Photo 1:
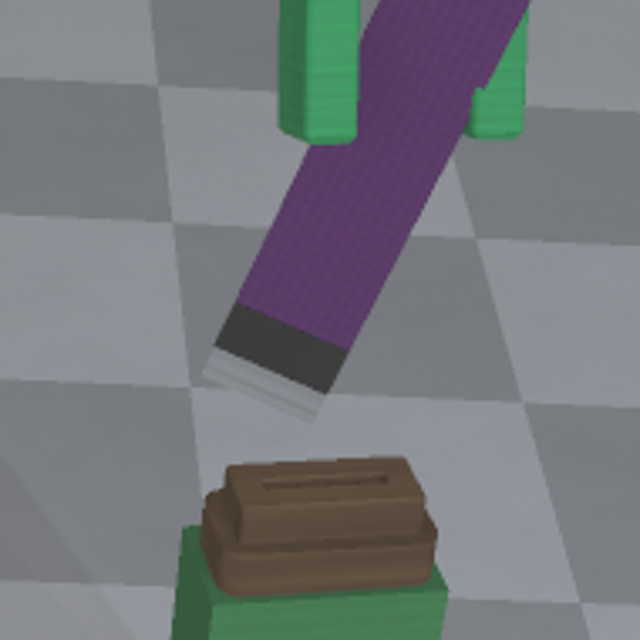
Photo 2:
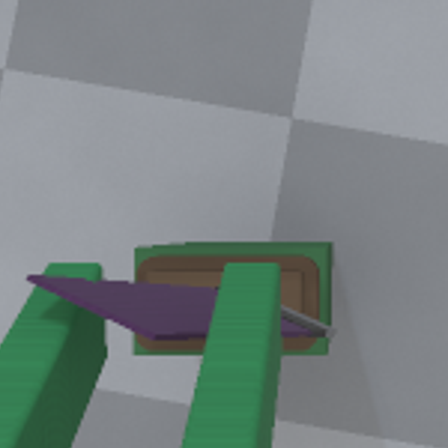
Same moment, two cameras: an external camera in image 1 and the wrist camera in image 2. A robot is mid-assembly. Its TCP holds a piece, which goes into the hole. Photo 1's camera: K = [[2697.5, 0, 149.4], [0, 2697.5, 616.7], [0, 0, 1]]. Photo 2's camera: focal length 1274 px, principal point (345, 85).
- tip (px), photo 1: (256, 397)
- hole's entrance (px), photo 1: (326, 480)
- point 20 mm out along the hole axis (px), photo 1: (348, 329)
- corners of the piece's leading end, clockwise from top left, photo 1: (201, 370), (313, 419), (312, 424), (200, 375)
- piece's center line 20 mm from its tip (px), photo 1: (330, 250)
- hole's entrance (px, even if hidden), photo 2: (223, 305)
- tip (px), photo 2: (288, 312)
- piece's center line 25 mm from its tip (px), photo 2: (214, 310)
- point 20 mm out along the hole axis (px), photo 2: (207, 315)
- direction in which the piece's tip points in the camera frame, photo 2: [0.28, 0.18, 0.94]
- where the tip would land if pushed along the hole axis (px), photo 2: (292, 306)
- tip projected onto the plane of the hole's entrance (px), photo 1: (246, 484)

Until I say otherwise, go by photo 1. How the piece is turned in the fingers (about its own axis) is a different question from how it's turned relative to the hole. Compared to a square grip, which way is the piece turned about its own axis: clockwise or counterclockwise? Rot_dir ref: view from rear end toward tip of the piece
clockwise

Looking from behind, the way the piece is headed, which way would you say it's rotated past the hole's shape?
Clockwise.

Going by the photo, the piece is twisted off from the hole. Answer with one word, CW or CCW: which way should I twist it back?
CCW

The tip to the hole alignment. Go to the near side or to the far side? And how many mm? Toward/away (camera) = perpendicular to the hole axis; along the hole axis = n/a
2.9 mm to the far side

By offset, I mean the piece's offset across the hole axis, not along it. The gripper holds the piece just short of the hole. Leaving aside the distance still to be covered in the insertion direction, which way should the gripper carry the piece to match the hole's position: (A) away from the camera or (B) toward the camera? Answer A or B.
A
